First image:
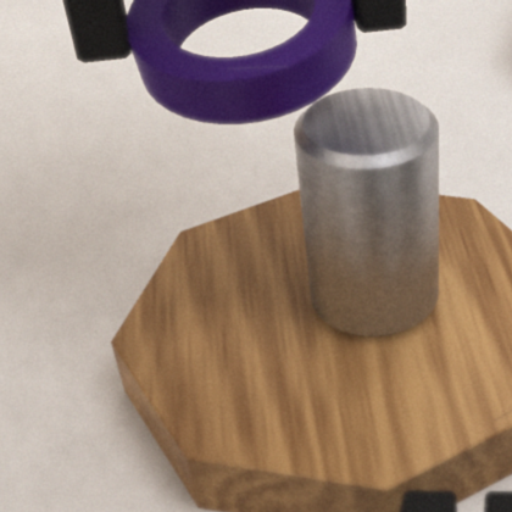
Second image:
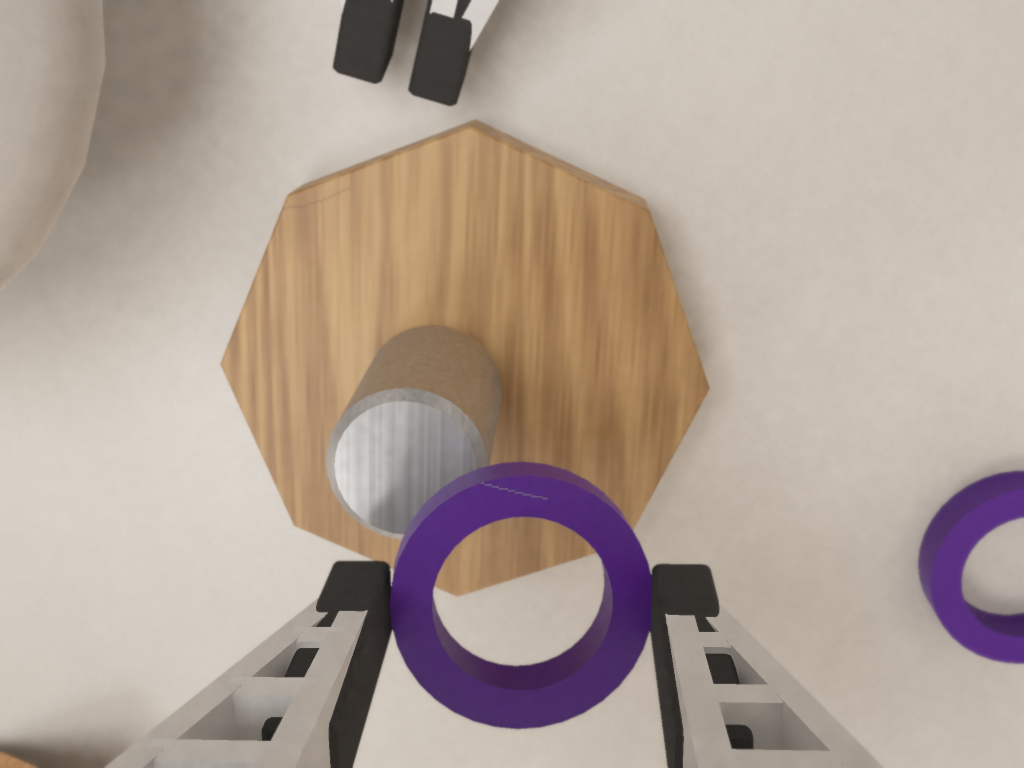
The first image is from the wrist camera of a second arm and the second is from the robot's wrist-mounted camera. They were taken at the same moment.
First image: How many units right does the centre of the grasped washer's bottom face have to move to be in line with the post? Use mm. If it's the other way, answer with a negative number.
14
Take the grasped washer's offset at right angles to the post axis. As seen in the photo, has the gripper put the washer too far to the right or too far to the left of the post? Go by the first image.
It has put it too far to the left.
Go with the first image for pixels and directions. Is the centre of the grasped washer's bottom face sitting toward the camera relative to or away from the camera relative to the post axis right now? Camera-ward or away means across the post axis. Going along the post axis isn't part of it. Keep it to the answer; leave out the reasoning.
away
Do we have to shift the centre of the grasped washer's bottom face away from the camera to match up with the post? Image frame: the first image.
no
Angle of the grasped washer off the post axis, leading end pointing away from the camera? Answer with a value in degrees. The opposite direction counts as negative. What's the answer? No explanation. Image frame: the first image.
9
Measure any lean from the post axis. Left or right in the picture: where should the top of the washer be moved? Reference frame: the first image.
Right
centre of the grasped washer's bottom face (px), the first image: x=249, y=53
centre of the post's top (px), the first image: x=366, y=120
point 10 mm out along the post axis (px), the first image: x=362, y=49
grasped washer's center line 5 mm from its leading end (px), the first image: x=241, y=21
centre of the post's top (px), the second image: x=405, y=469
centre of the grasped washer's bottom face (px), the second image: x=518, y=583
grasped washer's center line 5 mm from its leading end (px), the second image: x=521, y=598
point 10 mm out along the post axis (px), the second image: x=393, y=504
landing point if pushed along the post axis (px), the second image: x=520, y=564
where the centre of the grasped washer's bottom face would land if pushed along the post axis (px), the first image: x=253, y=86
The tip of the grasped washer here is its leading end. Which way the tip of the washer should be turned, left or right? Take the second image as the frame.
It should be turned to the right.
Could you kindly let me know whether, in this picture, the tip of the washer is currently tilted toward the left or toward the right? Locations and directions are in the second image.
The tip is tilted toward the left.
